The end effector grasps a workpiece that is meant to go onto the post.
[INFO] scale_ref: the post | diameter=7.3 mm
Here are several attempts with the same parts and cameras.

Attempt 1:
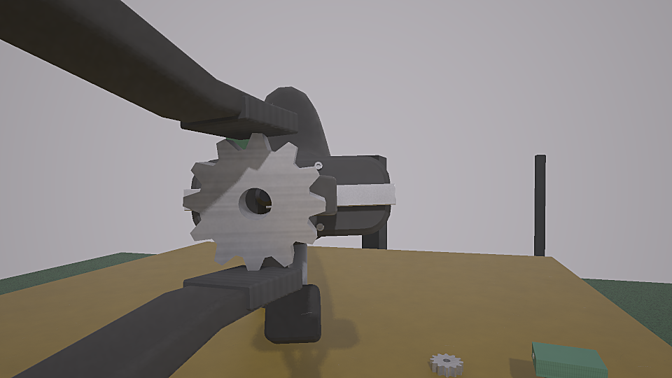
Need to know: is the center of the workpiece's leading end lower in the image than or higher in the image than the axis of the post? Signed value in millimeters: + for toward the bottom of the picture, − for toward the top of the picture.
1.5
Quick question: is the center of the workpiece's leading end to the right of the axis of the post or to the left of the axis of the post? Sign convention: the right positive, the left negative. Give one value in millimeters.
0.1

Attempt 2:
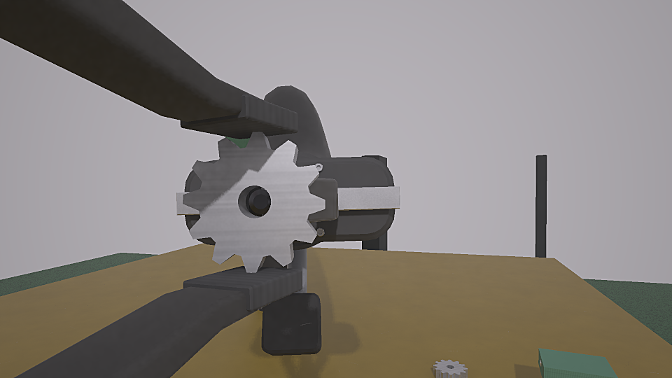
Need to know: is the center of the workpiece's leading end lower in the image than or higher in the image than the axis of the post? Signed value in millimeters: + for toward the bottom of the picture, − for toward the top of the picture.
0.0
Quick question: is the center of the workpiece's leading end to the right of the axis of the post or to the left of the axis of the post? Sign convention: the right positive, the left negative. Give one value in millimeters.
0.0

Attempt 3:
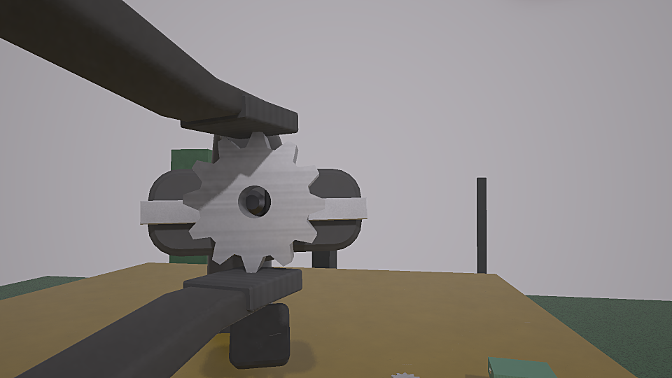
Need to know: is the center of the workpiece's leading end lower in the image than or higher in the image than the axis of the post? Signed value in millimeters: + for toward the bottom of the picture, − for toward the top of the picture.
-0.1
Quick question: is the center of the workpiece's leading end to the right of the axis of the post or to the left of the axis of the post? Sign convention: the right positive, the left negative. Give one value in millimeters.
2.6

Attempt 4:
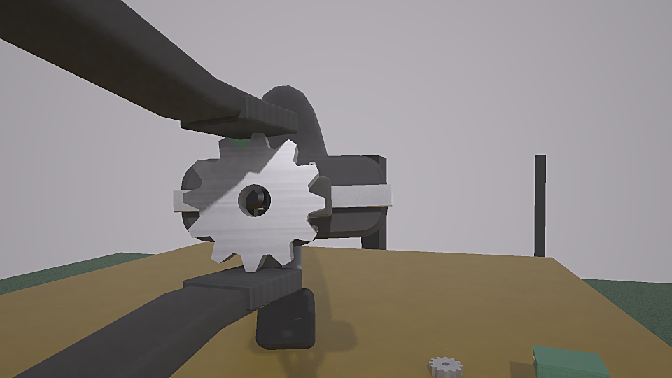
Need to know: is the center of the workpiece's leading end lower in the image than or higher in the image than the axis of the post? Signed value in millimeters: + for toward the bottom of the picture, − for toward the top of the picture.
1.8
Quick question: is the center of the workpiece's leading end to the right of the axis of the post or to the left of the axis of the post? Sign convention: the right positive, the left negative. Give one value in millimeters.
3.6

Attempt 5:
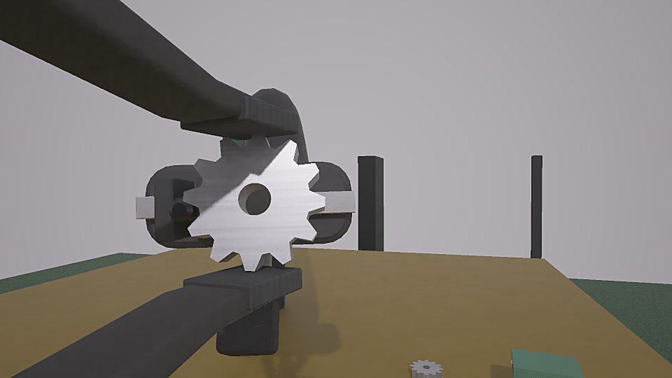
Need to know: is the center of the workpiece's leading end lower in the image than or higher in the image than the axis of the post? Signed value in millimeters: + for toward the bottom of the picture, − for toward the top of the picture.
-1.7
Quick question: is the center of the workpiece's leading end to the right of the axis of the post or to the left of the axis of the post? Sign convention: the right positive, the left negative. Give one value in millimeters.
25.4

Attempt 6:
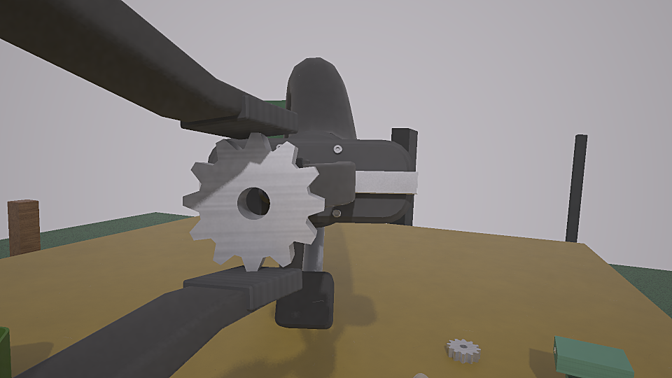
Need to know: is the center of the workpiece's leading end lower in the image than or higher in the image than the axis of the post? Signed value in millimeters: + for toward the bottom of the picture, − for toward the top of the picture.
2.2
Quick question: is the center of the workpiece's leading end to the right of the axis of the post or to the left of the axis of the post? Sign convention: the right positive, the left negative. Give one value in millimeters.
-1.8

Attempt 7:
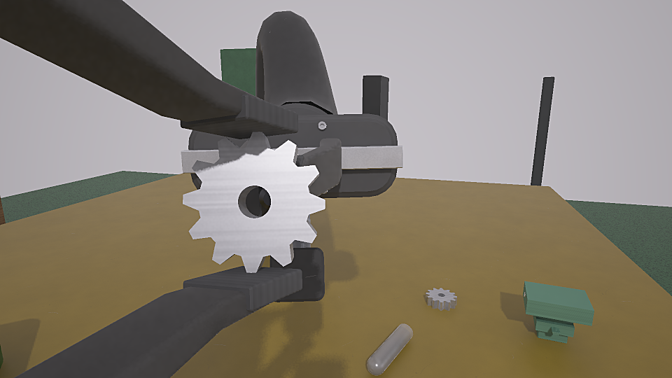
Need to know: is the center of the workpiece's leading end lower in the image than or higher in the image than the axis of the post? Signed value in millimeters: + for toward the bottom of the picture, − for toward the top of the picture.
0.0
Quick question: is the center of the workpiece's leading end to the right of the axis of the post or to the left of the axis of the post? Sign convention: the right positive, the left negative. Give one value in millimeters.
-2.4

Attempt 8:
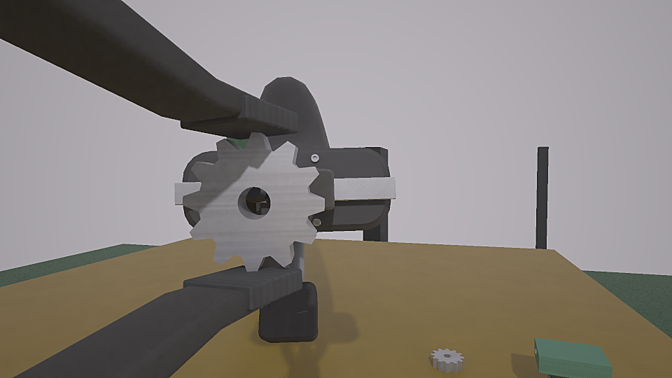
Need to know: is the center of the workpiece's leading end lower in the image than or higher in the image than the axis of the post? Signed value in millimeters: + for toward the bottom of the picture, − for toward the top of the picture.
2.8
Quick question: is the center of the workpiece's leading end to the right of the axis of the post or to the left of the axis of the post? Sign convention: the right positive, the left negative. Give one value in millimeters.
2.6
